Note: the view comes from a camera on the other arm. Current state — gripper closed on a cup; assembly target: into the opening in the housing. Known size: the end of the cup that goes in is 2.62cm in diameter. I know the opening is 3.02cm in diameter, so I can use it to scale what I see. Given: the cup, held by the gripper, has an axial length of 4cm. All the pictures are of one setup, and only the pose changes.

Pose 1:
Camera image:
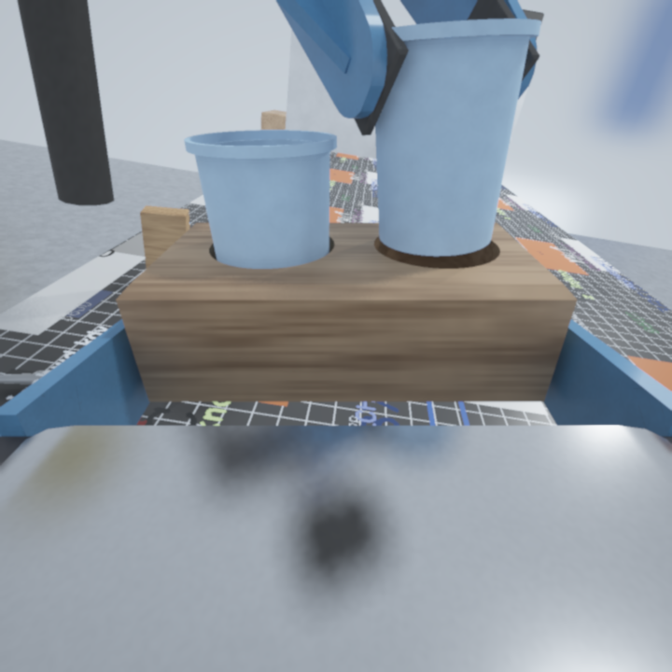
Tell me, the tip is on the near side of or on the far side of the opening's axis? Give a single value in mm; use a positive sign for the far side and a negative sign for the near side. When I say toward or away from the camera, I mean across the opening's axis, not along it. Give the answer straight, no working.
-0.7
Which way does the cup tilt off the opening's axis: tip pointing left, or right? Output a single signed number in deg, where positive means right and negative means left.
2
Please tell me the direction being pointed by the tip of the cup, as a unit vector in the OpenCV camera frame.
[0.04, 0.84, 0.53]

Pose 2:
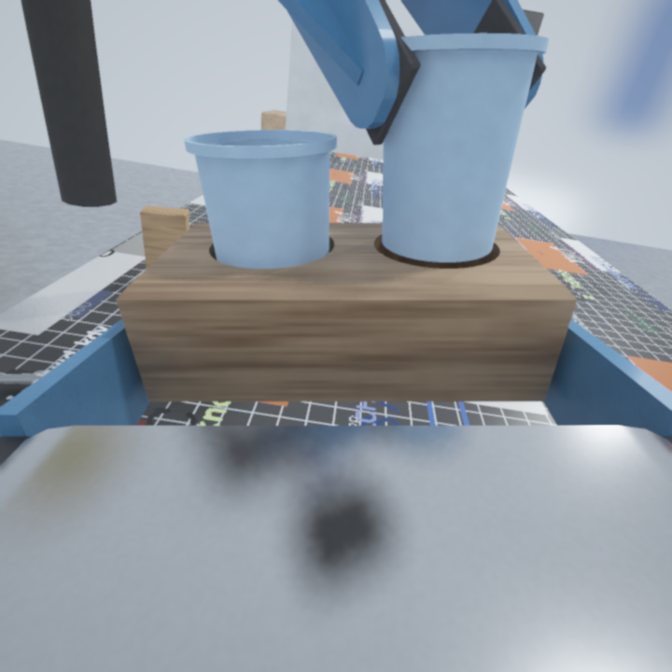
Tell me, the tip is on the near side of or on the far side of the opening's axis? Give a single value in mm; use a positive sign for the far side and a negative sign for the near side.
0.0
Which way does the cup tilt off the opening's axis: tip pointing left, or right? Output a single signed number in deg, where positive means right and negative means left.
0
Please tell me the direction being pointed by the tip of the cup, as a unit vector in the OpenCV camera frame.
[0.00, 0.86, 0.52]

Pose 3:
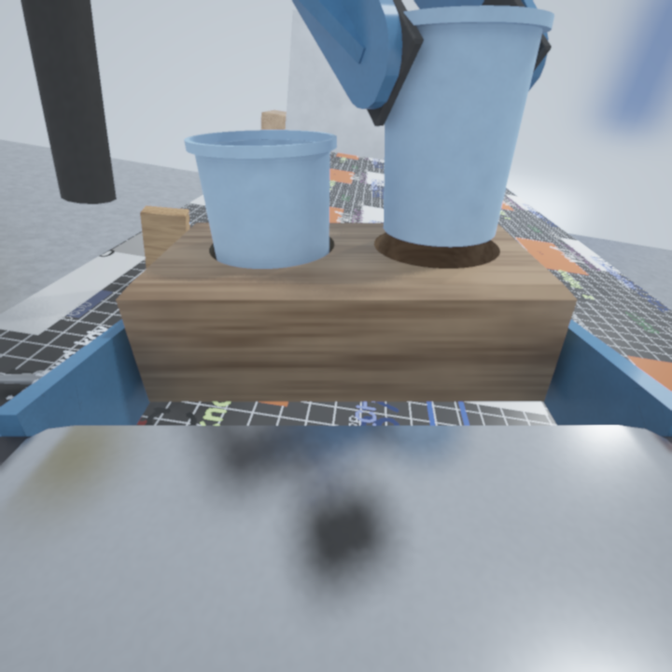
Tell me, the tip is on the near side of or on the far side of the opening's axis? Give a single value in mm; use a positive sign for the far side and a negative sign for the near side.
0.1
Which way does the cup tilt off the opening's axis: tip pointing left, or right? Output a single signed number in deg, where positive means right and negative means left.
0
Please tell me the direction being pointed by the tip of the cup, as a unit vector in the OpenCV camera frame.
[0.00, 0.86, 0.51]

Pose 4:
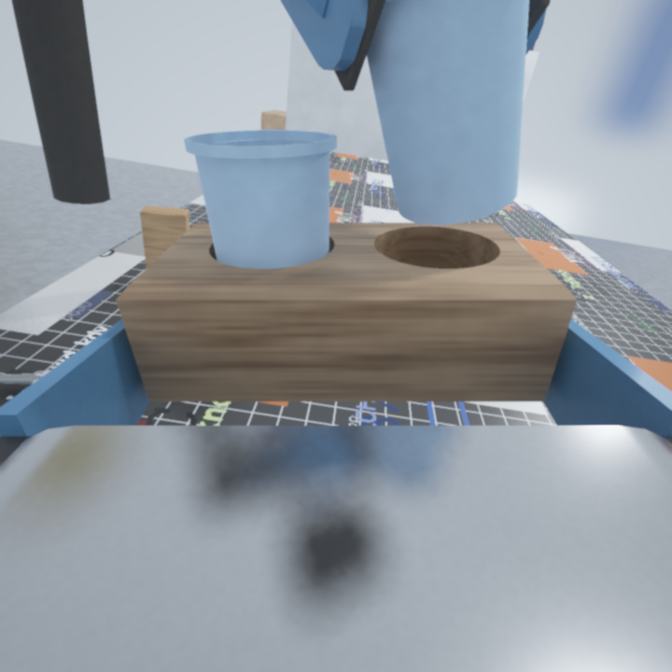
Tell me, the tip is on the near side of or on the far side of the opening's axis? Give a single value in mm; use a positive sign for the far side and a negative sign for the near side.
-0.4
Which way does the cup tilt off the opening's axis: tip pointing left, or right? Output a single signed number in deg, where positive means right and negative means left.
11
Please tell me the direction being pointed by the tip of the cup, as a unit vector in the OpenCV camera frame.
[0.23, 0.77, 0.60]

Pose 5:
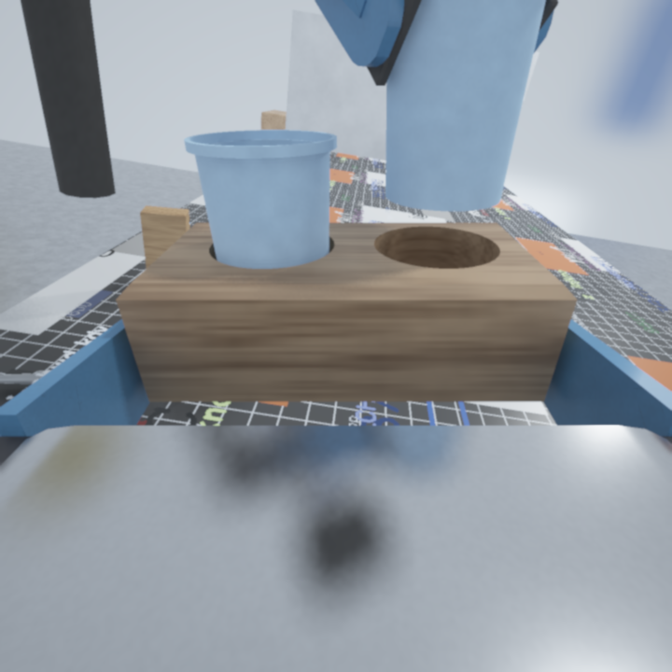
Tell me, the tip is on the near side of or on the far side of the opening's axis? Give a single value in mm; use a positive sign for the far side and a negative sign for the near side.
1.7
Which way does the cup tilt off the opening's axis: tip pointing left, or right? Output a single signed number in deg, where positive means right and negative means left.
0
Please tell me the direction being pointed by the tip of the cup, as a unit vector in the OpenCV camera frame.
[0.00, 0.86, 0.52]

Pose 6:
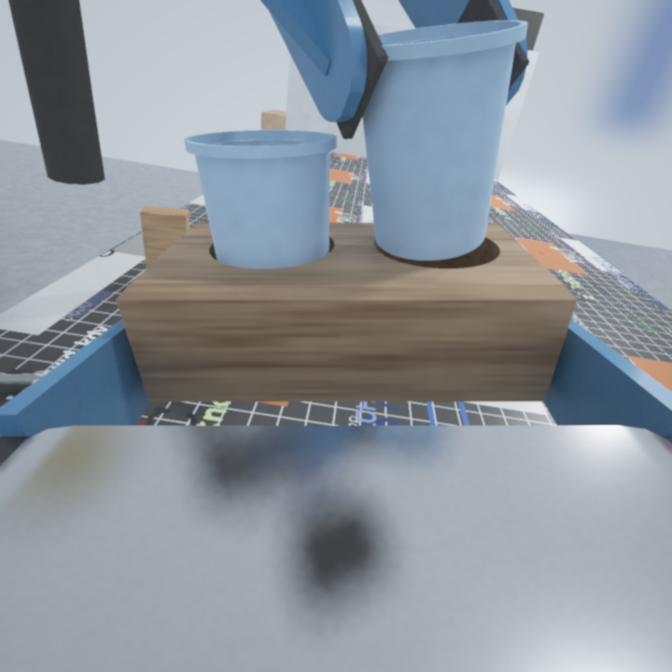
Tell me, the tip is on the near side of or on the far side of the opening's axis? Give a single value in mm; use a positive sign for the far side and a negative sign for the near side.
1.1
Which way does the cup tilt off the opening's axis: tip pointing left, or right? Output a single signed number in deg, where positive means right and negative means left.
4
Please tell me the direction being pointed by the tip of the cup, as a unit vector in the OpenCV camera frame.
[0.11, 0.77, 0.63]

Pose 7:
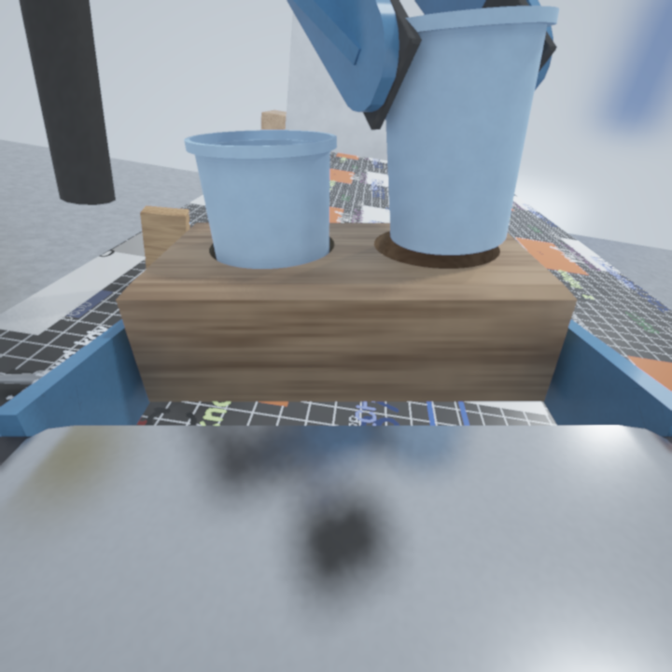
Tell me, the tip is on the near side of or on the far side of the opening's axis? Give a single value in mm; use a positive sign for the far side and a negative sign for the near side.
-2.4
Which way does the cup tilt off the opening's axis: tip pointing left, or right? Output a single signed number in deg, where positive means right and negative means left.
3
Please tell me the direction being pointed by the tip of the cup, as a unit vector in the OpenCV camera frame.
[0.06, 0.84, 0.54]

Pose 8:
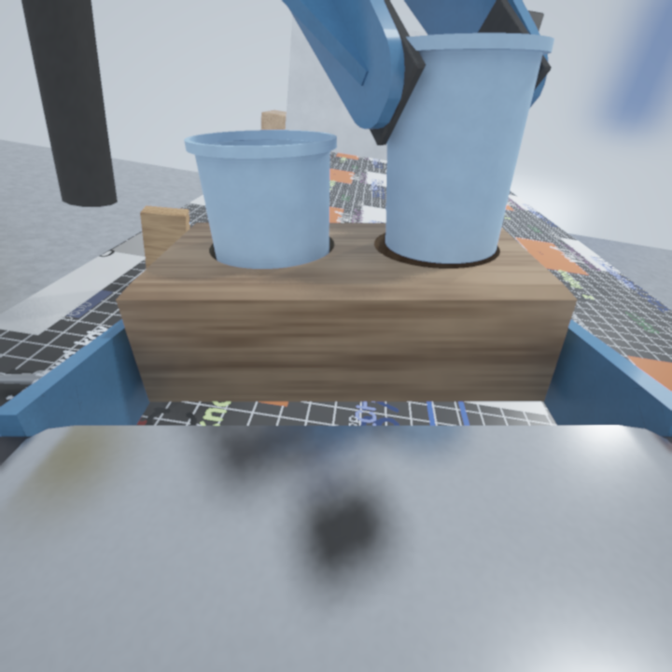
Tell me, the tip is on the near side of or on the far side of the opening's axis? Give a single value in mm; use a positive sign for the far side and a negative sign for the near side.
-0.3
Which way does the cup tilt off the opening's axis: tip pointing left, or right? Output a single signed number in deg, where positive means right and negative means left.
0
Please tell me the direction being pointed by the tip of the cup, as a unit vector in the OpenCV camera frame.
[0.00, 0.86, 0.52]
